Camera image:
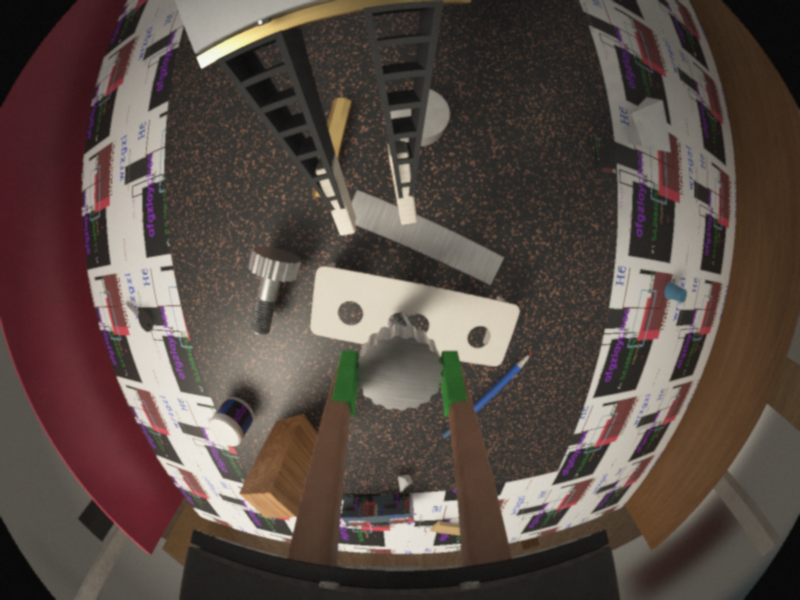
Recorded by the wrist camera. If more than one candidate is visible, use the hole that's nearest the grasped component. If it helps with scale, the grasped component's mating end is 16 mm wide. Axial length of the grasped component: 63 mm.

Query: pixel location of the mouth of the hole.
(416, 325)

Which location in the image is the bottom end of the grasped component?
(399, 323)

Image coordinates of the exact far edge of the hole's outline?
(417, 337)

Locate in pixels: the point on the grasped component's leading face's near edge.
(398, 312)

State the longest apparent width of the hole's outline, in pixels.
26

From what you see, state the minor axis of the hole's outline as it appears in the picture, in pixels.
24

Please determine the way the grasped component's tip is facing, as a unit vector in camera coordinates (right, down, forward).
[0.00, -0.32, 0.95]

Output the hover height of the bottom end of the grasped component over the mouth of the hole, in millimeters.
5.0

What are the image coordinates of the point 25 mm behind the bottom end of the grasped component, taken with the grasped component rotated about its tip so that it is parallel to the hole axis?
(399, 339)

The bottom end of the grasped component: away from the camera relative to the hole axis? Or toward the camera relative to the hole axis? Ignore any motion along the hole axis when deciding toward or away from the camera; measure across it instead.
Toward

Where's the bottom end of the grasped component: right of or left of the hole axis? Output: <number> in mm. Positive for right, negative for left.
-11.0

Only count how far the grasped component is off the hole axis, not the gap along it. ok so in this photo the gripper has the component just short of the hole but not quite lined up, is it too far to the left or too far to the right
too far to the left
